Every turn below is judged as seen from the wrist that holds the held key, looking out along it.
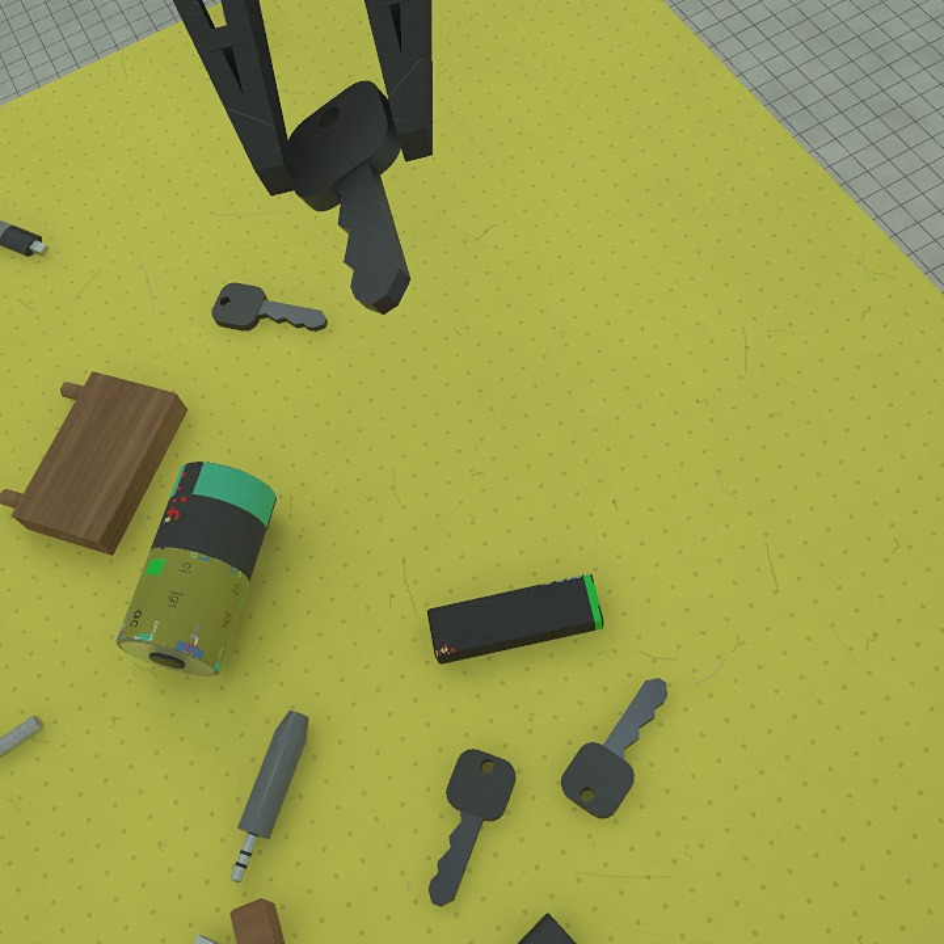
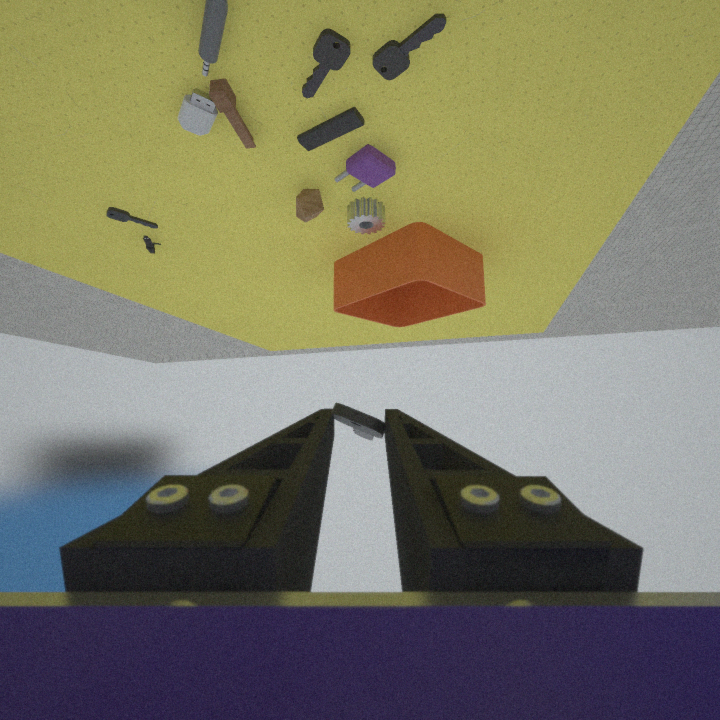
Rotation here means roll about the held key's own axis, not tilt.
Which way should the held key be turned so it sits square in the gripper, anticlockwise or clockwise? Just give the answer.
anticlockwise
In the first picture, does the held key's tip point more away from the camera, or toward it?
toward
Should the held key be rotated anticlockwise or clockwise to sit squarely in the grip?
anticlockwise
